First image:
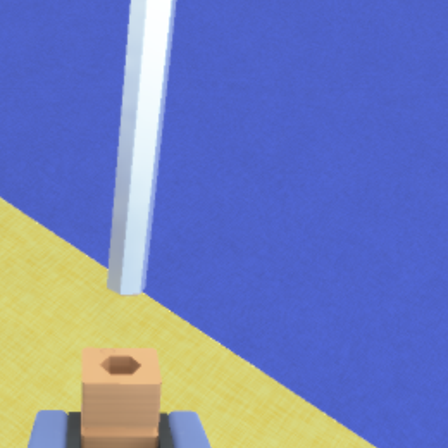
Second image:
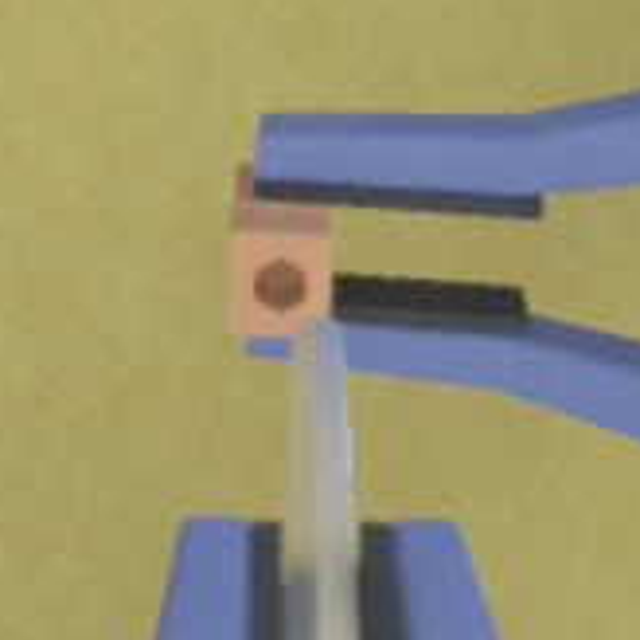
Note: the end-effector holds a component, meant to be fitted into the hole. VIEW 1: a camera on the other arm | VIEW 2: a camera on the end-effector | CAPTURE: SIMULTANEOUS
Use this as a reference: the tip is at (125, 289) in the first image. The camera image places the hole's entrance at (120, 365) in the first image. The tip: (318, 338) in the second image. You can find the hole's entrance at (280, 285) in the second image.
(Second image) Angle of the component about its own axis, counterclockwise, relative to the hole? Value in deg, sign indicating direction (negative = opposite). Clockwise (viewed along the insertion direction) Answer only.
11
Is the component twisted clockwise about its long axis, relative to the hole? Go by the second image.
no
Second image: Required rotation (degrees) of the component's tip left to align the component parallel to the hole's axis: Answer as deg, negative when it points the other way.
1
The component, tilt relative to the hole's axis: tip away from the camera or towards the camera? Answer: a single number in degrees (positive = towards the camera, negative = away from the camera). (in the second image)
-3
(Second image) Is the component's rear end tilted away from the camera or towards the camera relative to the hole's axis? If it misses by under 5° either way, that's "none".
none
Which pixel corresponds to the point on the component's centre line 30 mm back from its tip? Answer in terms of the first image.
(149, 41)
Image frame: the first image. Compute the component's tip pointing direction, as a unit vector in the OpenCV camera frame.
[-0.08, 0.90, 0.43]
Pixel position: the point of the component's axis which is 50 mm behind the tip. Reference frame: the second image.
(322, 605)
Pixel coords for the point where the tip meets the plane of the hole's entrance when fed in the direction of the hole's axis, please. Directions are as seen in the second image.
(314, 286)
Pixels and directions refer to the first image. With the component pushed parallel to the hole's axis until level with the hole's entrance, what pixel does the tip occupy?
(122, 377)
